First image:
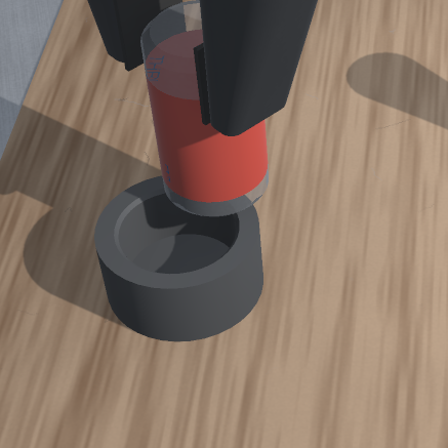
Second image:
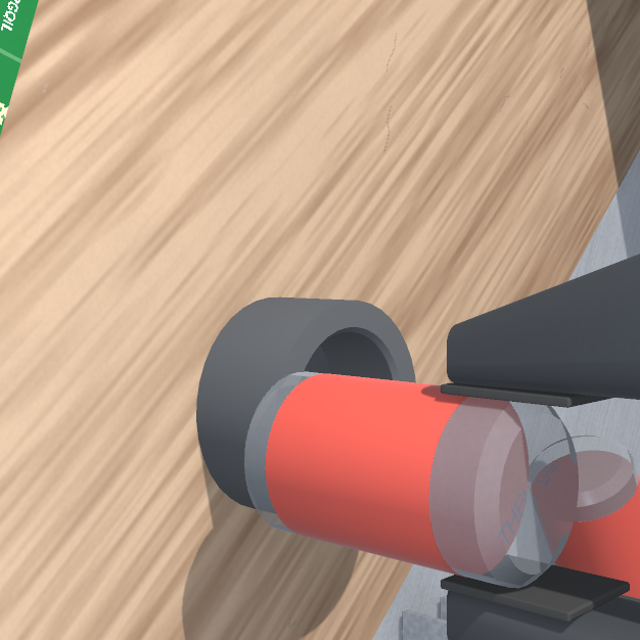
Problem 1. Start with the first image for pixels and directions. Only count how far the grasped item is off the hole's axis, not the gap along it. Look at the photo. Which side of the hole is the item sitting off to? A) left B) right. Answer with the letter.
B
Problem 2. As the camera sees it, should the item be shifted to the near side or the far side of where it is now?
the near side
